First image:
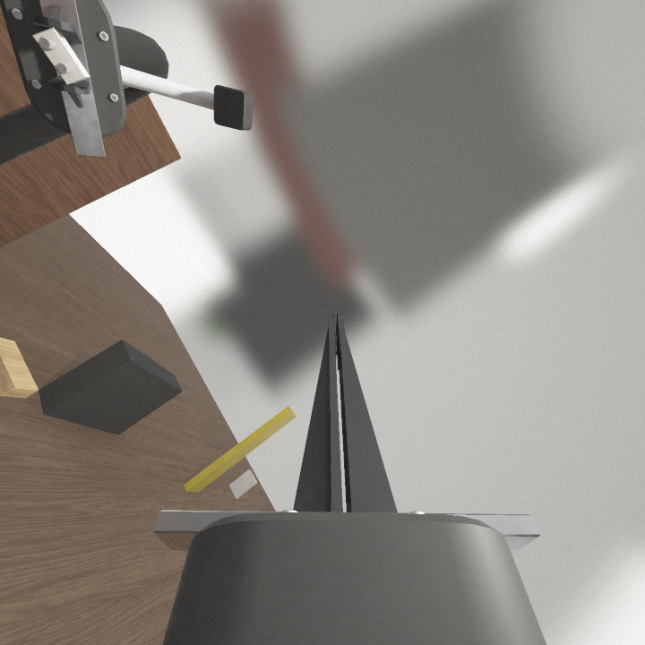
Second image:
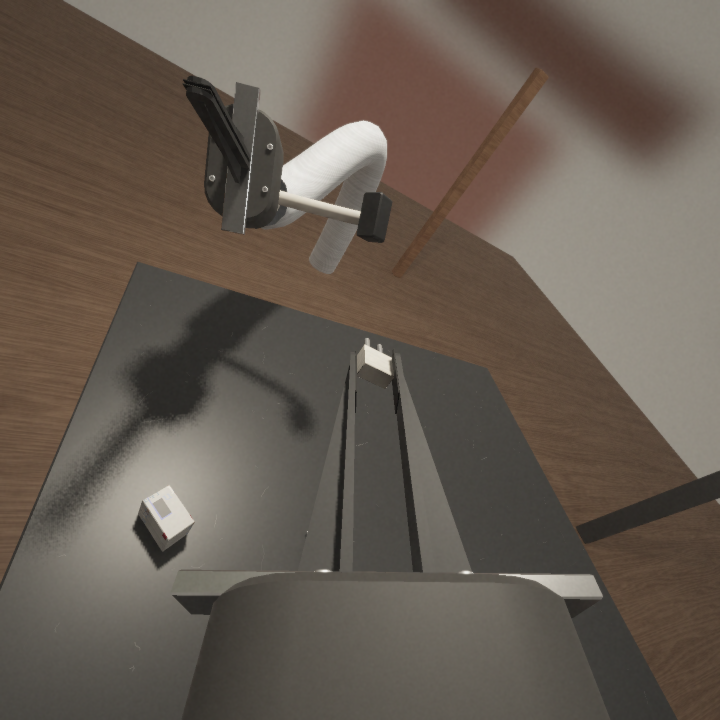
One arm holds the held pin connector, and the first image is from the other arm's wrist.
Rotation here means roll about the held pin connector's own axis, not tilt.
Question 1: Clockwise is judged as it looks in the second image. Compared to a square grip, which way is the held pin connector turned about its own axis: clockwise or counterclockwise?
clockwise
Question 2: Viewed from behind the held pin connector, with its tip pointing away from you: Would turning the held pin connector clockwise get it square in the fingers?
no
